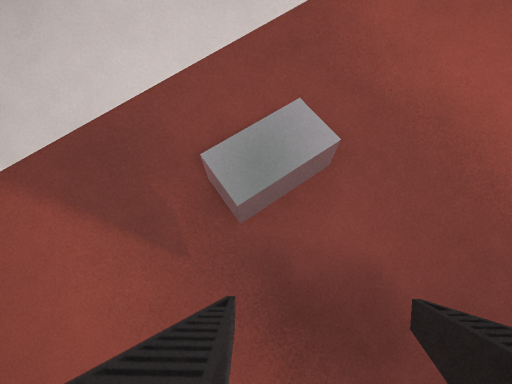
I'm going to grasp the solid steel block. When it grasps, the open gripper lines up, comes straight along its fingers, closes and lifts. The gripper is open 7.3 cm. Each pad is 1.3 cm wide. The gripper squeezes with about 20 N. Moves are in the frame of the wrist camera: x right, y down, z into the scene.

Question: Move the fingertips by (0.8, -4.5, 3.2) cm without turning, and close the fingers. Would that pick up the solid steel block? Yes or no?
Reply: No

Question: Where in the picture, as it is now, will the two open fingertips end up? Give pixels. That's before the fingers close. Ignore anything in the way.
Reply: (253, 201) and (391, 203)
